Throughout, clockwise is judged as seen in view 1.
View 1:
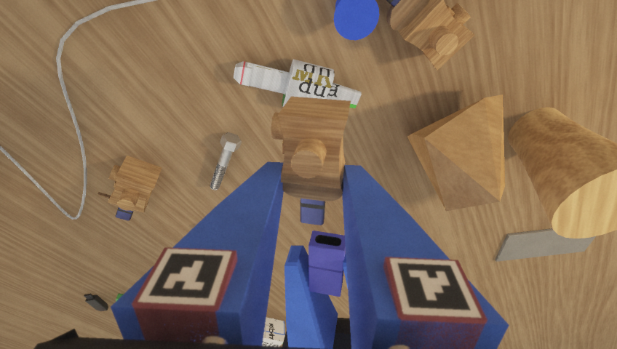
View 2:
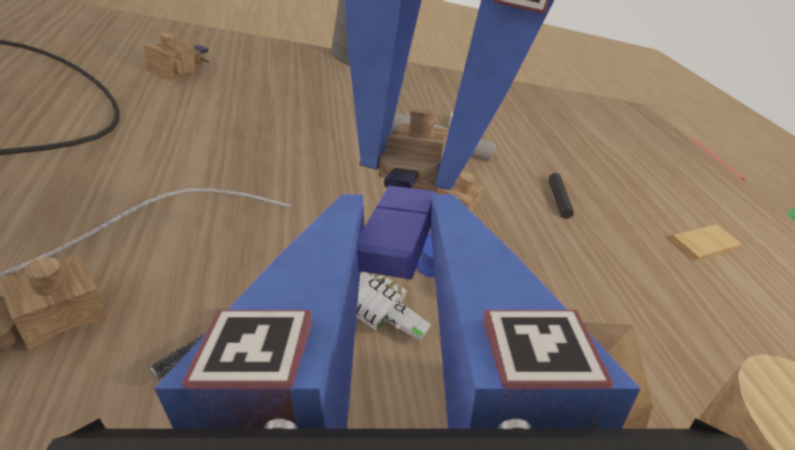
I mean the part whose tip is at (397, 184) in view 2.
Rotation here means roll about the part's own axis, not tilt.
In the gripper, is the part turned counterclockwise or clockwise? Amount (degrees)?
Clockwise, 7.6 degrees
